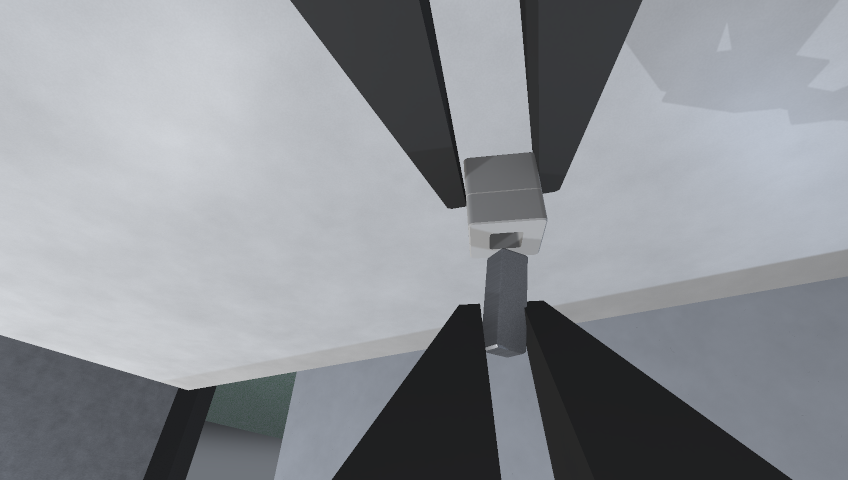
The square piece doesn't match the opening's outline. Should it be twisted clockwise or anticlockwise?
anticlockwise
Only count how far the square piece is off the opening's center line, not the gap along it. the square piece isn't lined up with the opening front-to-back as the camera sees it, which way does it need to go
forward, toward the camera
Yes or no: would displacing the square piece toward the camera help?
Yes
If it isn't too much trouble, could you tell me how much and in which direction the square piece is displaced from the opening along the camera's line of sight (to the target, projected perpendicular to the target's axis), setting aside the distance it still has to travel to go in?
3 mm away from the camera
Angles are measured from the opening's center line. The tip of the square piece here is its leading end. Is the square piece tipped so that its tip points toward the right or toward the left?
Its tip points toward the right.
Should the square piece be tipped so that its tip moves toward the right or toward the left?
Its tip should move toward the left.
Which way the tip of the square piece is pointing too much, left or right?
It points too much to the right.
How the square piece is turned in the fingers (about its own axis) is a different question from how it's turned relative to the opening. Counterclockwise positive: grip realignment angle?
+29°
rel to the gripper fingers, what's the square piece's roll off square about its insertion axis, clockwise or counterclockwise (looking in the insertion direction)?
clockwise
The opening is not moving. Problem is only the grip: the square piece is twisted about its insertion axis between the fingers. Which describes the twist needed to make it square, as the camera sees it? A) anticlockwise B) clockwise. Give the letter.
A
